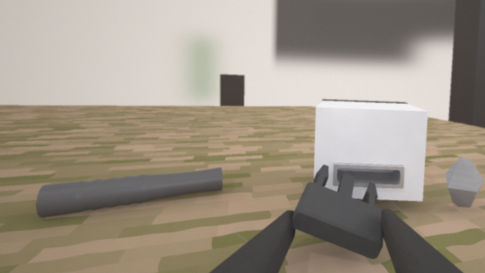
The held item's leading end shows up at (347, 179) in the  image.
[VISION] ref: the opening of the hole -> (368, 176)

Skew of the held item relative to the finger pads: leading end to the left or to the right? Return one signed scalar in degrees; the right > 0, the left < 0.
7

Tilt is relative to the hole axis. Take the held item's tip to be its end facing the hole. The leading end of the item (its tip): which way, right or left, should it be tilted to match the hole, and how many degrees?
Left, 8°

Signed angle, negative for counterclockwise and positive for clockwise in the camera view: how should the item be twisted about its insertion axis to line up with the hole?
-18°

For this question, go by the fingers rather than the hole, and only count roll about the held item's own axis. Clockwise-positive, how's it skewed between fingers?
+21°

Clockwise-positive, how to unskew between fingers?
-21°

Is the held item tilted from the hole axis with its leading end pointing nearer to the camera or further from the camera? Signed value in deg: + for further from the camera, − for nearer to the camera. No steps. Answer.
-9

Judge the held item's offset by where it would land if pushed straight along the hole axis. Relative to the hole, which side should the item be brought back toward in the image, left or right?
Right

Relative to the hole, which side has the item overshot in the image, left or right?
Left

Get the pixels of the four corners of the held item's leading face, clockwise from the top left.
(323, 164), (375, 184), (371, 194), (319, 174)

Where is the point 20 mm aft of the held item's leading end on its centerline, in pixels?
(342, 201)

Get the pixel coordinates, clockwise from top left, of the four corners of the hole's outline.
(337, 167), (400, 170), (399, 184), (336, 182)

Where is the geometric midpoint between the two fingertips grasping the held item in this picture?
(338, 222)

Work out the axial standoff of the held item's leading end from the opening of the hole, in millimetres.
2 mm

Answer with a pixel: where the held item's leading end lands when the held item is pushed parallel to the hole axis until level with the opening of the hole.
(347, 178)
